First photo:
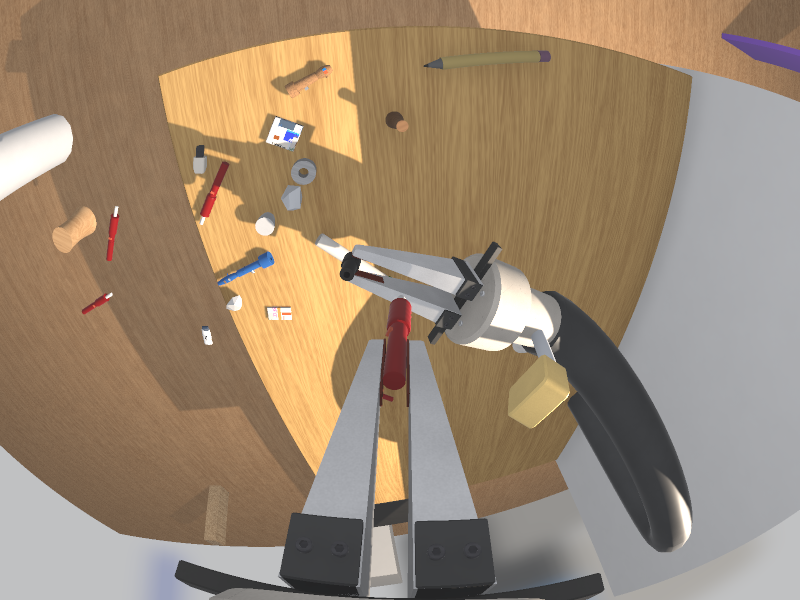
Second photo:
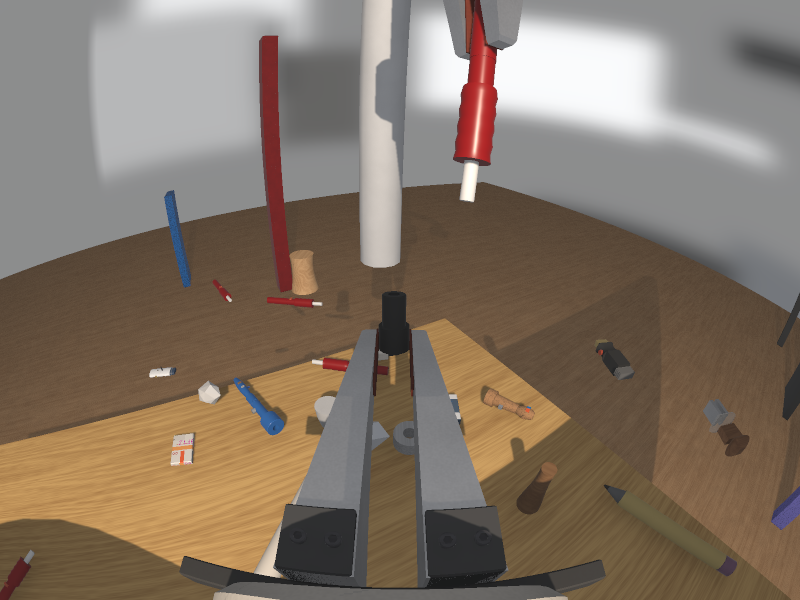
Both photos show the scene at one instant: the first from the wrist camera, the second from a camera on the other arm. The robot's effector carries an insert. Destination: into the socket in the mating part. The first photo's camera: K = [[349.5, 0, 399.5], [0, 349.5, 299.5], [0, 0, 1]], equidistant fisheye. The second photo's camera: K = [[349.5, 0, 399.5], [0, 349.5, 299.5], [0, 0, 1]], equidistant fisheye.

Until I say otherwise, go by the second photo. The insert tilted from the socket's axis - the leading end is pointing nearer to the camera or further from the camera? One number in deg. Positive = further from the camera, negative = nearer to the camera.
-4
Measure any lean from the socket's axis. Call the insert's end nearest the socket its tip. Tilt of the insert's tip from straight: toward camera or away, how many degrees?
Toward, 4°
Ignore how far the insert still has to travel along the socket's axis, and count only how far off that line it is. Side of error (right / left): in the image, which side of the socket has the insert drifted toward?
Right
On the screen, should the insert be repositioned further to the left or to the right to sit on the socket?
It should be repositioned further to the left.
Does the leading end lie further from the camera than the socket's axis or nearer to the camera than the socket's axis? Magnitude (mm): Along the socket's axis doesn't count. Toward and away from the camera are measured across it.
30.7 mm nearer
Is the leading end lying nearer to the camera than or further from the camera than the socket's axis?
nearer
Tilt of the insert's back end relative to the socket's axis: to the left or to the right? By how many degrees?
7° right
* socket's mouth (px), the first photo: (346, 274)
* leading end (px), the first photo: (401, 298)
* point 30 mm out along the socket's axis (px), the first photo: (338, 297)
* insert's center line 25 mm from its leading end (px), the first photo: (399, 317)
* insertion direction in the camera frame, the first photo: [0.04, -0.52, 0.85]
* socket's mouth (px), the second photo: (394, 294)
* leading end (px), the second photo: (466, 201)
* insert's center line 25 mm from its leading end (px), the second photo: (476, 125)
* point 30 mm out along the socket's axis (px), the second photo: (394, 221)
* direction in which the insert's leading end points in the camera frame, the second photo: [-0.13, 0.97, 0.22]
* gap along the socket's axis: 38.8 mm
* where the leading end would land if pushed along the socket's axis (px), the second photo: (461, 320)
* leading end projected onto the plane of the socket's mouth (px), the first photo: (403, 268)
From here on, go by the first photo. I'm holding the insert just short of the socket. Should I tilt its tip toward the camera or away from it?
Toward the camera.
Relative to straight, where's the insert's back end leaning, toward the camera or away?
It's leaning toward the camera.
